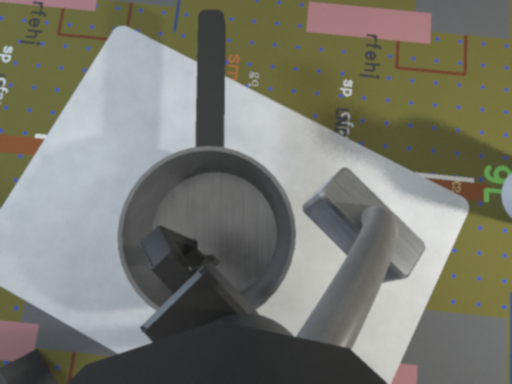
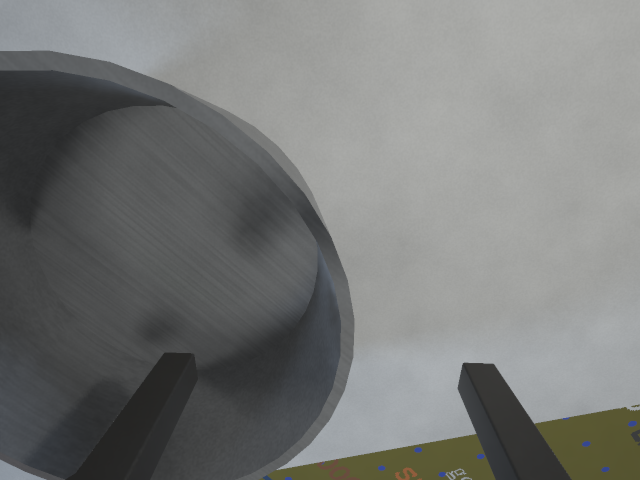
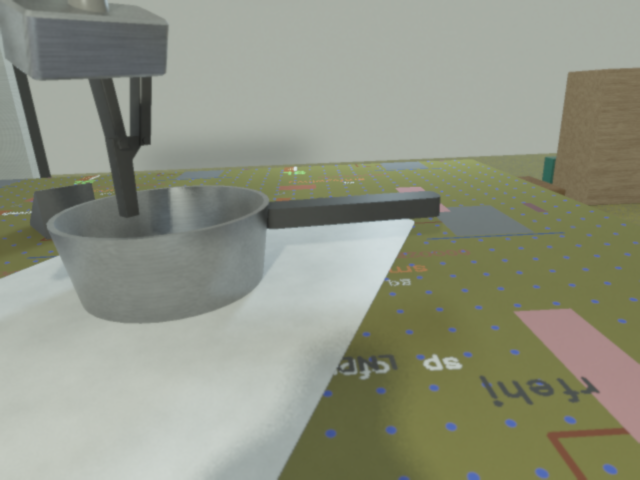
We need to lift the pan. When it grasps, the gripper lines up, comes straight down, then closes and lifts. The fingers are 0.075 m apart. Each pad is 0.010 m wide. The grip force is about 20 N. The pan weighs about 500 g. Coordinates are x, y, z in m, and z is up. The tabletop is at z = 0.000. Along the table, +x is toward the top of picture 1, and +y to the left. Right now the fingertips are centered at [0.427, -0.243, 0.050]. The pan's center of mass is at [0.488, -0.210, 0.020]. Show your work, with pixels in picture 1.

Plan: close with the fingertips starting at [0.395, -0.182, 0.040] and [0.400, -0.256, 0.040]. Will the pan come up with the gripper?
Open fingertips: [169, 344] and [267, 337]
Their height above the table: 0.040 m
Way in: clear.
Between the pads: nothing. They close 0.010 m to the side of it.
Answer: No.
